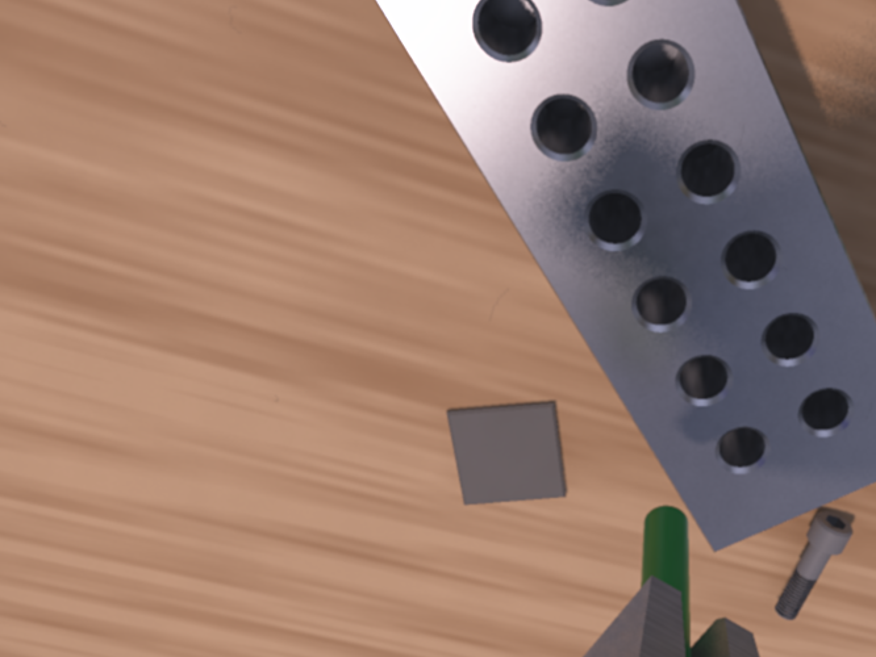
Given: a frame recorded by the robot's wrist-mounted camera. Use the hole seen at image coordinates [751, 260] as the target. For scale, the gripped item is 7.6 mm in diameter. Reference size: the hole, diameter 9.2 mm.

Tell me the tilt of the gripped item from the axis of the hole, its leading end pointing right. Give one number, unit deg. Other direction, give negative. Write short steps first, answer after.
Leading end at (666, 524)
10 mm back along its center line: (665, 558)
If it were straight, that would be at (670, 560)
The difference has a component of 3.9 px left
At about 6.19 px/mm, that's 3.9 / 6.19 = 0.6 mm
Its back end leans asin(0.6 / 10) = 3° that way, so its leading end points right
So: 3

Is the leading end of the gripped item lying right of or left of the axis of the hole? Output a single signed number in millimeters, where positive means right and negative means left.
-23.8

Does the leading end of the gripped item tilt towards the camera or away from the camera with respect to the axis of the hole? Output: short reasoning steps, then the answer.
If it were straight, the gripped item would be seen about 36° from end-on
It's seen about 33° from end-on
Its back end leans 36 - 33 = 3° towards the camera, so its leading end points away from the camera
So: away

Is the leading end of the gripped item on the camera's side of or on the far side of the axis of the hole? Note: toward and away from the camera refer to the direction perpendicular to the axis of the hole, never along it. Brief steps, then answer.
Leading end at (666, 524), hole at (751, 260)
Gap along the axis ≈ 31.1 mm
Pushed straight in, it lands at (655, 430)
Its miss has a component of 145.1 px away from the camera
Scale that way ≈ 4.82 px/mm
Offset = 145.1 / 4.82 = 30.1 mm
So: far side

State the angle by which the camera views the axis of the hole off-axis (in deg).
23

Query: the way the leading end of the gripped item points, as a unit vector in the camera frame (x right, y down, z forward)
[0.03, -0.50, 0.87]
